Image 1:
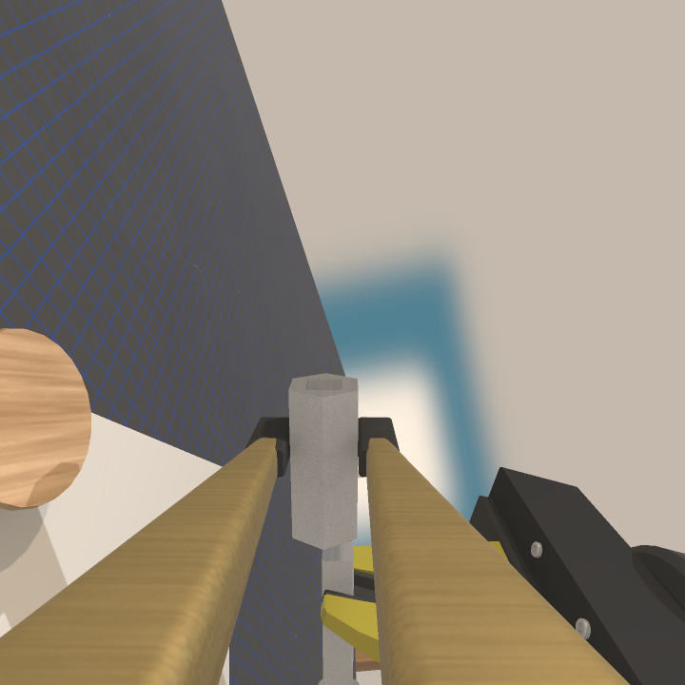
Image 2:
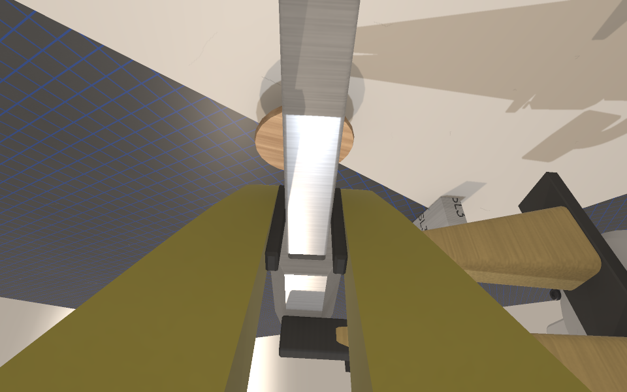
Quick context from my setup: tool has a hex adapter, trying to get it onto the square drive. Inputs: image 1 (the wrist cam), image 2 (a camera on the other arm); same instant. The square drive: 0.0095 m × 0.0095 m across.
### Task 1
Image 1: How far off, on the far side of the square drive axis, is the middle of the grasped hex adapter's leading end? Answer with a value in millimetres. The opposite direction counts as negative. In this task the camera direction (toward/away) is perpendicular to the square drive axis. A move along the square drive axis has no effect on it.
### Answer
0.0
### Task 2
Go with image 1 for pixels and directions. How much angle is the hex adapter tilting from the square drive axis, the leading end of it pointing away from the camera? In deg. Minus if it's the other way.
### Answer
0
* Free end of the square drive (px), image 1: [338, 551]
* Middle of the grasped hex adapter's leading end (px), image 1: [325, 527]
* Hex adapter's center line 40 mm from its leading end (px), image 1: [324, 401]
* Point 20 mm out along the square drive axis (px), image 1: [337, 491]
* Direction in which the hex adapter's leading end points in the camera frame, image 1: [0.00, 0.97, 0.23]
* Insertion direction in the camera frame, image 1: [0.00, 0.97, 0.23]
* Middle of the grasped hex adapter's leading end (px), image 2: [307, 243]
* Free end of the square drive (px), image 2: [307, 237]
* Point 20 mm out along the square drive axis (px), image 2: [305, 277]
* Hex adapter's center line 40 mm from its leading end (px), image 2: [304, 306]
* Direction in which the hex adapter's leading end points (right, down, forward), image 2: [0.04, -0.68, -0.73]
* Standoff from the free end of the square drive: 8.0 mm
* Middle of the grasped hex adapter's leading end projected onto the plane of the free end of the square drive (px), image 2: [308, 225]
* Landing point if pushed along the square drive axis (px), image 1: [325, 551]
